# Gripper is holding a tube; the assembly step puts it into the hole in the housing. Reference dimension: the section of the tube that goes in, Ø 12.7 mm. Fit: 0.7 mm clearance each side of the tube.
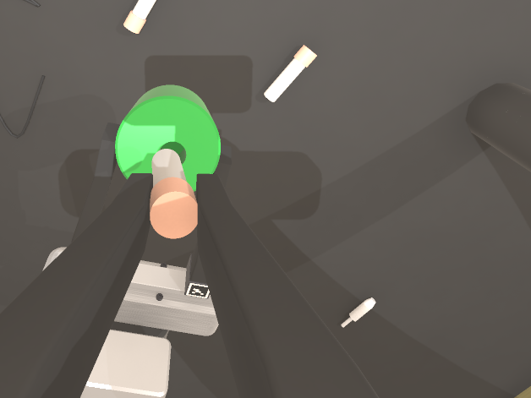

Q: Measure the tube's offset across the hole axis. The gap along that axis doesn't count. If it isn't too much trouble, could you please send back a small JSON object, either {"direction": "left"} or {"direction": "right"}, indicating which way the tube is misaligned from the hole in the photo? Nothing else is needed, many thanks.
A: {"direction": "left"}
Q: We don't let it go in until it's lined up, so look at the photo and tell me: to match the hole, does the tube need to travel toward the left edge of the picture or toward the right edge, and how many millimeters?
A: Toward the right edge, 3 mm
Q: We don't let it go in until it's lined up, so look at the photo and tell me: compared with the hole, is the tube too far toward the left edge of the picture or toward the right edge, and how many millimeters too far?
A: Toward the left edge, 3 mm
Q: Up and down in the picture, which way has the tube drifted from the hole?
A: Up
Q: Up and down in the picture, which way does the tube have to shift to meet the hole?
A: Down
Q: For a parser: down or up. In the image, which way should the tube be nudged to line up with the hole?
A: down
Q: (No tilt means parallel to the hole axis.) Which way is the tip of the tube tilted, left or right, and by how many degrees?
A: Left, 4.3 degrees
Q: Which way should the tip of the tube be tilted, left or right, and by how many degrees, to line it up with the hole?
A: Right, 4.3 degrees
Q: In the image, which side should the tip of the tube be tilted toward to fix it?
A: Right
